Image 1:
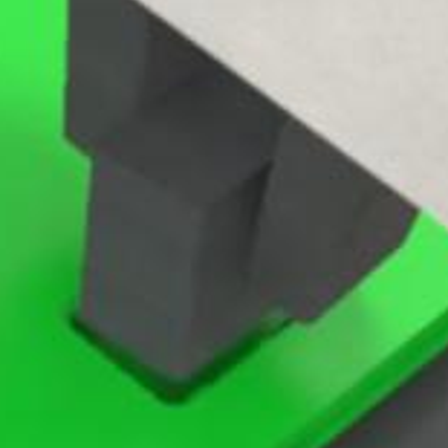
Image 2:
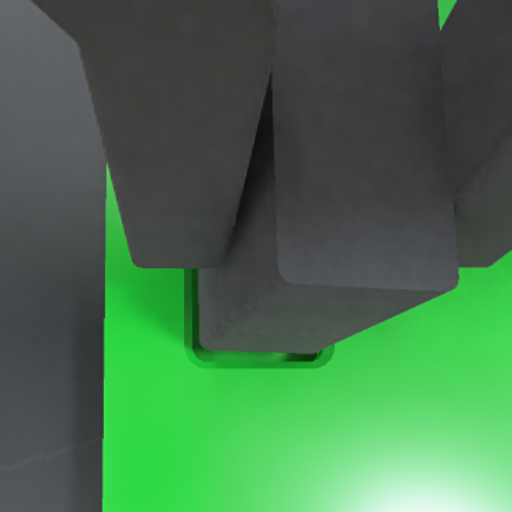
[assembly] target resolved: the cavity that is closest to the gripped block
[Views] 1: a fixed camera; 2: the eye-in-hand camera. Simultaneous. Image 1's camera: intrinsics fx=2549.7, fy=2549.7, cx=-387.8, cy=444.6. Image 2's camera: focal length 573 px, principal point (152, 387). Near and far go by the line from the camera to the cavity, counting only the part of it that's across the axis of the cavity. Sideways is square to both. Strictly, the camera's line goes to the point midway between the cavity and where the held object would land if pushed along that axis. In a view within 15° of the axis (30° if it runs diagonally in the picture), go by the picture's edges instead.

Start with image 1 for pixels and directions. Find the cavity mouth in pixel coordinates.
(212, 287)
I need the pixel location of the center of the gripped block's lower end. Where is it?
(216, 279)
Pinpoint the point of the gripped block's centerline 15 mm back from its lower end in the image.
(231, 171)
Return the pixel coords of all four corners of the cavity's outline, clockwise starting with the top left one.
(63, 313), (248, 178), (357, 261), (173, 403)
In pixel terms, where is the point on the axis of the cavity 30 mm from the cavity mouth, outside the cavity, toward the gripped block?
(285, 86)
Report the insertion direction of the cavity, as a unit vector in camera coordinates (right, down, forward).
[-0.04, 0.59, 0.81]
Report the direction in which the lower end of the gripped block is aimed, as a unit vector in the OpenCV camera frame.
[0.07, 0.67, 0.73]
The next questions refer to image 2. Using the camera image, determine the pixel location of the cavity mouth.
(256, 235)
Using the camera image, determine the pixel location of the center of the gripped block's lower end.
(257, 230)
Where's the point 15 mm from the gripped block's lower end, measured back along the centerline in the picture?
(314, 162)
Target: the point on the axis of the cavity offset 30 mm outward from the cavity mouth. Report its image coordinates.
(337, 56)
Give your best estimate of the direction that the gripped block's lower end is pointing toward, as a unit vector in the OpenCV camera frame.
[-0.16, 0.14, 0.98]
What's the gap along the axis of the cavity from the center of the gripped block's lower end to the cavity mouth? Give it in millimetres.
1.4 mm
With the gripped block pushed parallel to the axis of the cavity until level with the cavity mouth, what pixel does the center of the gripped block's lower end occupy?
(255, 235)
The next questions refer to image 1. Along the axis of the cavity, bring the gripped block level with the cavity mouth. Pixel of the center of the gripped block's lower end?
(212, 288)
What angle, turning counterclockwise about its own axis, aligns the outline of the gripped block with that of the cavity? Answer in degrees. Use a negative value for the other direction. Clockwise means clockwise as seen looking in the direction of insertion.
0
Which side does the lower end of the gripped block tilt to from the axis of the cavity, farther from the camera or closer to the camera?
closer
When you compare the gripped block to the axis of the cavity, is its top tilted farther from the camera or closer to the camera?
farther
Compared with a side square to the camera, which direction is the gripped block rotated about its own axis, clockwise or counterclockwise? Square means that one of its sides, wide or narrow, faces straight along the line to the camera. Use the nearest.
clockwise
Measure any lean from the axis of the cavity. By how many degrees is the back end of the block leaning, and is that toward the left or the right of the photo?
9°, toward the left.
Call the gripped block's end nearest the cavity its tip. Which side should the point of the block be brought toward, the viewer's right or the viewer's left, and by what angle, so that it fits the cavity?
The viewer's left, 9°
